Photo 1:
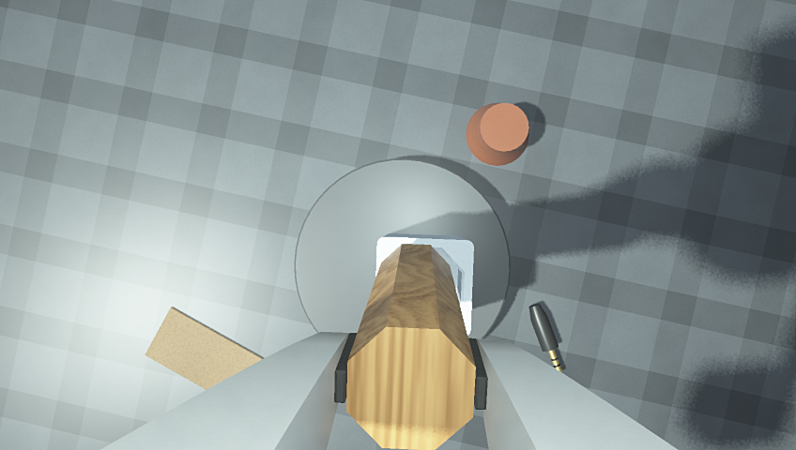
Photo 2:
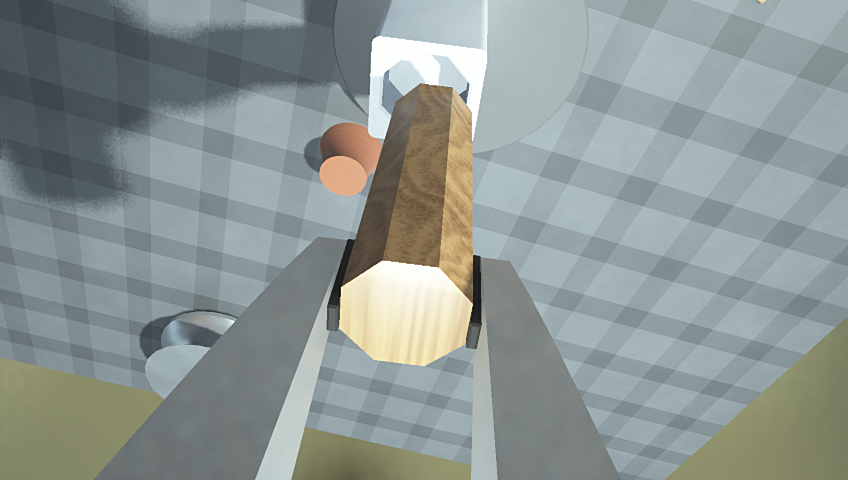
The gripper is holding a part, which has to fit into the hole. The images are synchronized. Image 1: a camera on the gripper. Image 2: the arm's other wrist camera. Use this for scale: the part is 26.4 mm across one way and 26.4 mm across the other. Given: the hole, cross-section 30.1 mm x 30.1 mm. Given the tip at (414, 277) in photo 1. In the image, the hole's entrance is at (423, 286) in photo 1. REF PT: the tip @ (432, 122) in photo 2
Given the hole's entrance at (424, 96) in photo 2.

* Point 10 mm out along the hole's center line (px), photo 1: (424, 289)
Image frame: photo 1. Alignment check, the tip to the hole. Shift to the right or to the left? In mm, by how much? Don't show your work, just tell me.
Right, 3.6 mm
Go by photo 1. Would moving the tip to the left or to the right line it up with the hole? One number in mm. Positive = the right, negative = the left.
+3.6
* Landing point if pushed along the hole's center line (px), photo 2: (433, 108)
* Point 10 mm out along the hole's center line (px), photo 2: (422, 109)
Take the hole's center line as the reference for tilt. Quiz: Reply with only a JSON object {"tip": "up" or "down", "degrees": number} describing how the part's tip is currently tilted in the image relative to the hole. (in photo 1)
{"tip": "up", "degrees": 7}
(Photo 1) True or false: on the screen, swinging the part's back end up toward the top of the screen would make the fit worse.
False
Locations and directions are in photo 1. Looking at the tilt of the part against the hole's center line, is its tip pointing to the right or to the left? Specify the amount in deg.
0 deg
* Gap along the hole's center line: 9.8 mm
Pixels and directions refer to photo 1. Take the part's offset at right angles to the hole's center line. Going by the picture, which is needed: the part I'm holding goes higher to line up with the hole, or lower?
lower
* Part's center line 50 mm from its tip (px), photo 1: (413, 315)
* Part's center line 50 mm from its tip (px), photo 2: (422, 192)
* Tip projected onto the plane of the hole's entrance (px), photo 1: (414, 275)
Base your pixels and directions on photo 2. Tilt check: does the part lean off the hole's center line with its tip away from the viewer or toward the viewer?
Away
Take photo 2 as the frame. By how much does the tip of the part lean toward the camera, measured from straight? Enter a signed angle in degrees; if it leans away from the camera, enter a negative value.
-7°
